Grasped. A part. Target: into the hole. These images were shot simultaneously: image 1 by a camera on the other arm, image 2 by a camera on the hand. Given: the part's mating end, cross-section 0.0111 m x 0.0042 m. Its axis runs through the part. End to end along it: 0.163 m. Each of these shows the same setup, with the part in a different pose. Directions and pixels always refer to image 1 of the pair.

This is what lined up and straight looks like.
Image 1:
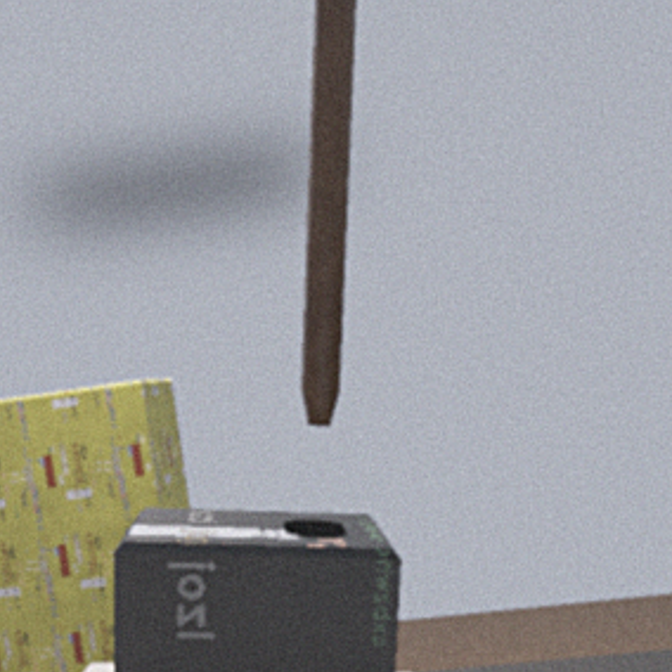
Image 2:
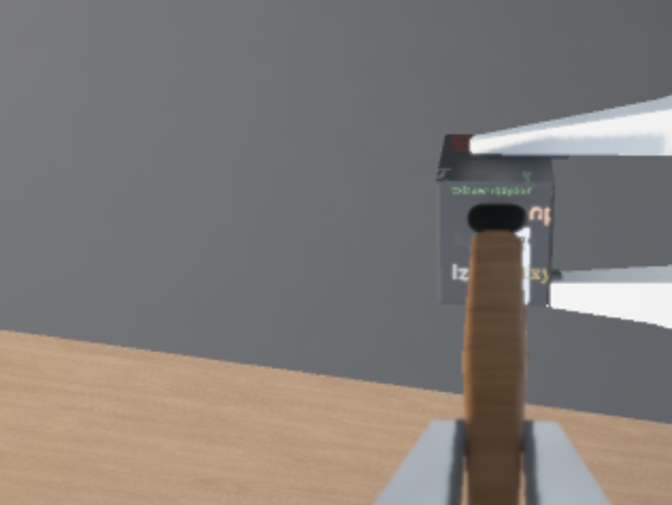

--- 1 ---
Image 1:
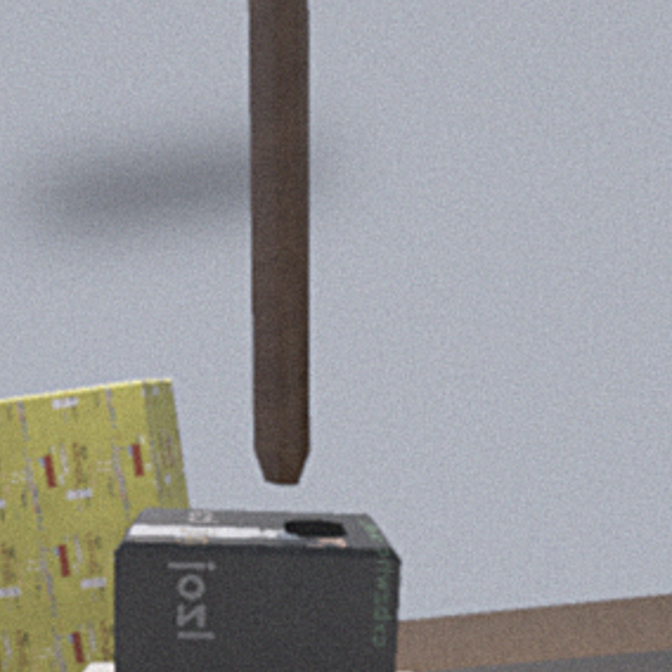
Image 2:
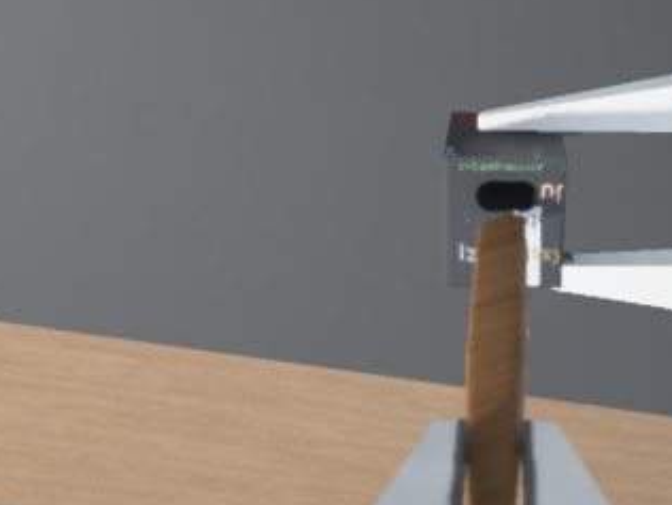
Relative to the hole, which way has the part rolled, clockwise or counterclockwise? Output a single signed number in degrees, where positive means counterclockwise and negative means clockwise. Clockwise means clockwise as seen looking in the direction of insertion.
21
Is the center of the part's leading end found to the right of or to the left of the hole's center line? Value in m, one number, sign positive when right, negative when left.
-0.0042
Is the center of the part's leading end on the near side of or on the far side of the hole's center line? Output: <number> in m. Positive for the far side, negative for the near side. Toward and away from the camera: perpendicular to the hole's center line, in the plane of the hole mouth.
0.0008
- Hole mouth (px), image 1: [314, 528]
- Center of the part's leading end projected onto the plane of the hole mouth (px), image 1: [279, 526]
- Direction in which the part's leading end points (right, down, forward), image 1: [0.01, 0.98, 0.17]
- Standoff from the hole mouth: 0.0052 m

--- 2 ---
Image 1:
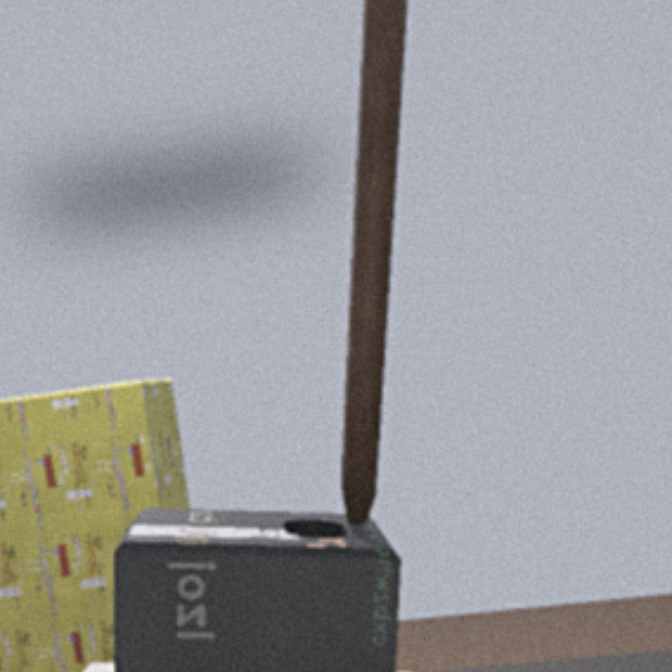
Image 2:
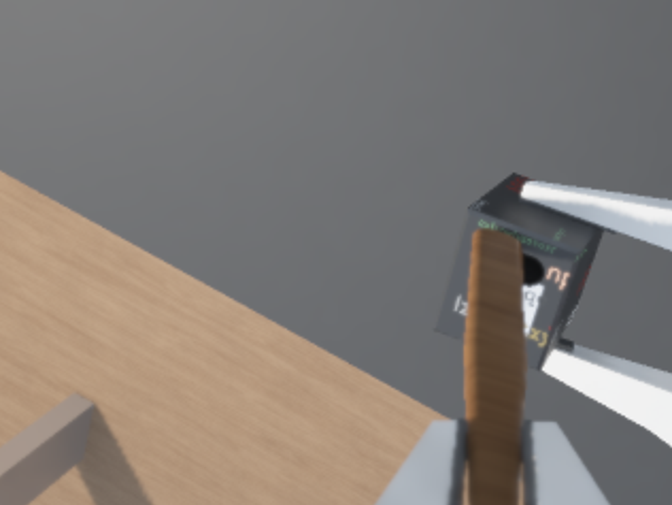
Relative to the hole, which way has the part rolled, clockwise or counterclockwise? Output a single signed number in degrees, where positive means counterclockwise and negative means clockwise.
-3
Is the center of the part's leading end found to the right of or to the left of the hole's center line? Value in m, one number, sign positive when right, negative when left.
0.0050
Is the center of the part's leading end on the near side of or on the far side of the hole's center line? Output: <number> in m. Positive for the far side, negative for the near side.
0.0060
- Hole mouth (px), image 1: [314, 528]
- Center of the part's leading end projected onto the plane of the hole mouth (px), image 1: [356, 522]
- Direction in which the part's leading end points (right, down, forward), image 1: [0.00, 0.90, 0.43]
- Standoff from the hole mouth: 0.0010 m

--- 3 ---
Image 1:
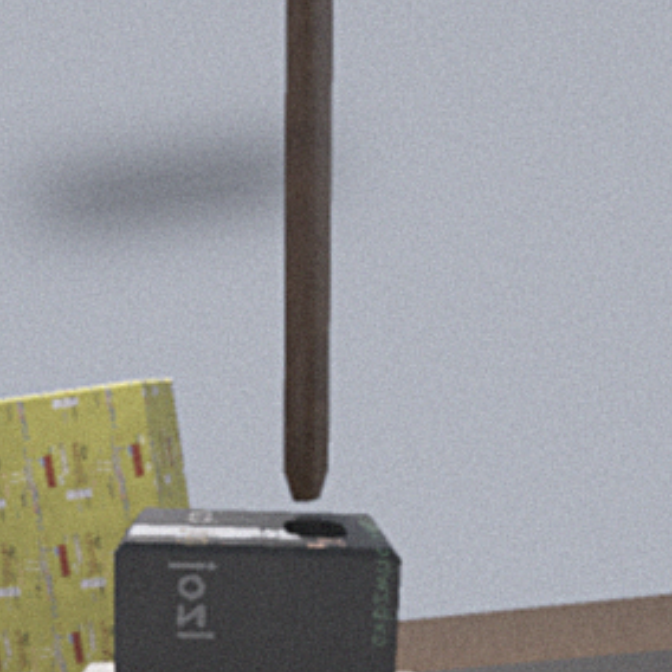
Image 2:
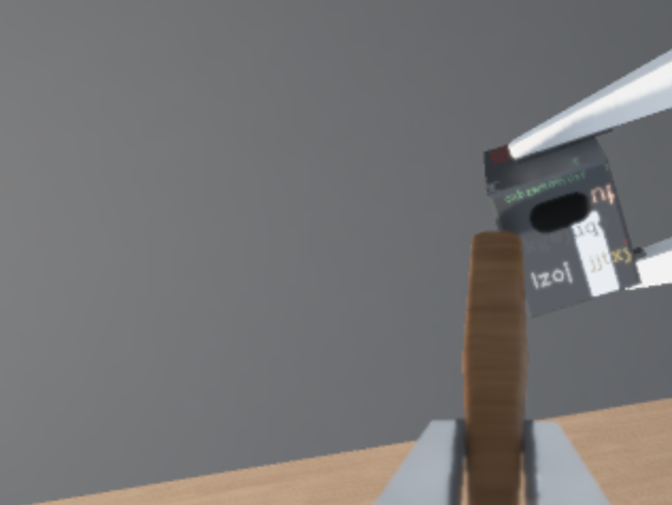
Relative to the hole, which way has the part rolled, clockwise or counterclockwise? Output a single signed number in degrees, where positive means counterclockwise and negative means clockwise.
-19
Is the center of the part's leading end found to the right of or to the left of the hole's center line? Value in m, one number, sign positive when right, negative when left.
-0.0012
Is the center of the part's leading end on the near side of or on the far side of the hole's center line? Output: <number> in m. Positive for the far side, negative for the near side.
0.0150
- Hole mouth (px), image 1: [314, 528]
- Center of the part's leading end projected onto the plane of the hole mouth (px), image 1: [306, 510]
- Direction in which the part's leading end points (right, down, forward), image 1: [0.00, 0.99, 0.14]
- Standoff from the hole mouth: 0.0013 m

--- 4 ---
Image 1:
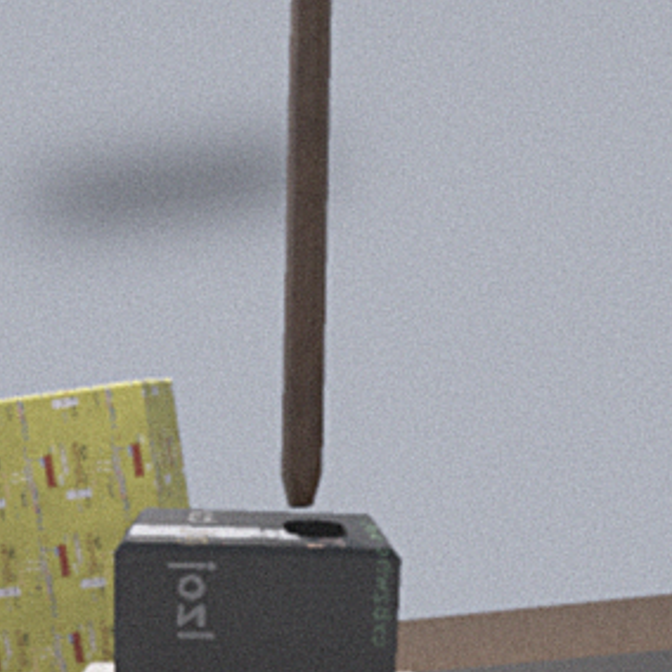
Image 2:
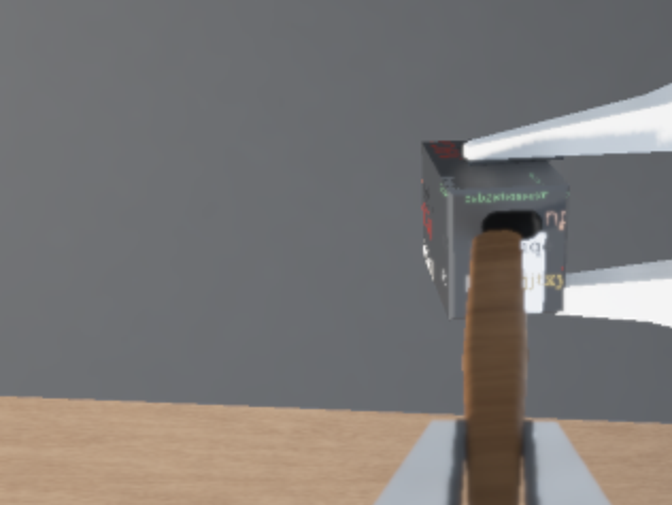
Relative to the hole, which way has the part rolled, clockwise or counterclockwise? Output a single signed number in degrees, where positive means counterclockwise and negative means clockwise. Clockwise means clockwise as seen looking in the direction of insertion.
6
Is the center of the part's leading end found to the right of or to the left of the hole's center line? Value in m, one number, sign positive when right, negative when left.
-0.0018
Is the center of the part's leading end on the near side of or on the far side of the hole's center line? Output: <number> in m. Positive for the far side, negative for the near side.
0.0037
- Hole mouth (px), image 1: [314, 528]
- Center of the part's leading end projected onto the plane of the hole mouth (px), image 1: [300, 523]
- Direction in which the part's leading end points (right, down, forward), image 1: [-0.02, 1.00, -0.02]
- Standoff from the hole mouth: 0.0020 m

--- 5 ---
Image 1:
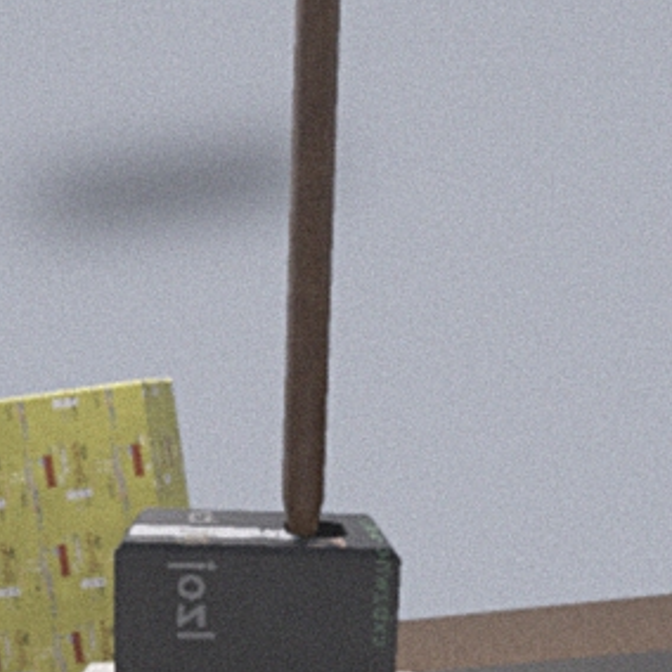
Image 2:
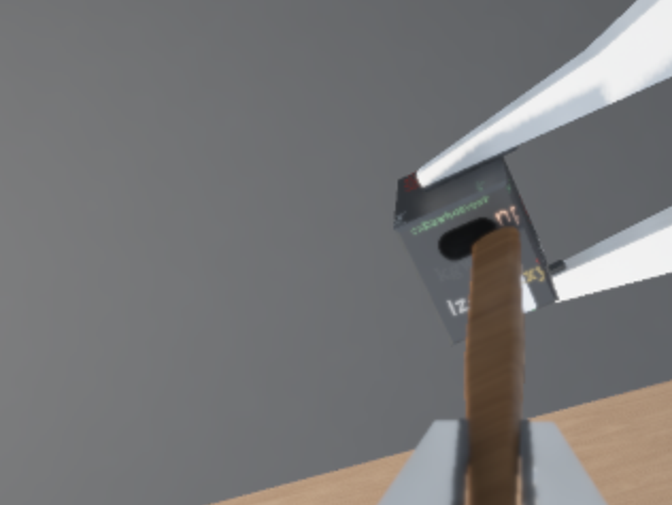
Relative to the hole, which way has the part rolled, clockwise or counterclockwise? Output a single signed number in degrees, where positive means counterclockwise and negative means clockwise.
4
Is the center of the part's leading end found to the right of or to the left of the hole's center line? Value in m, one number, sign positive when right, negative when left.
-0.0015
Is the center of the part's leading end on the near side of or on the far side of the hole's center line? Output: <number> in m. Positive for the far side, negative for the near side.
-0.0061
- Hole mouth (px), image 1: [314, 528]
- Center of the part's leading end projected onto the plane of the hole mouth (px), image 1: [301, 536]
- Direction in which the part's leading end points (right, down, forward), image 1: [-0.02, 0.99, 0.11]
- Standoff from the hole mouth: 0.0004 m
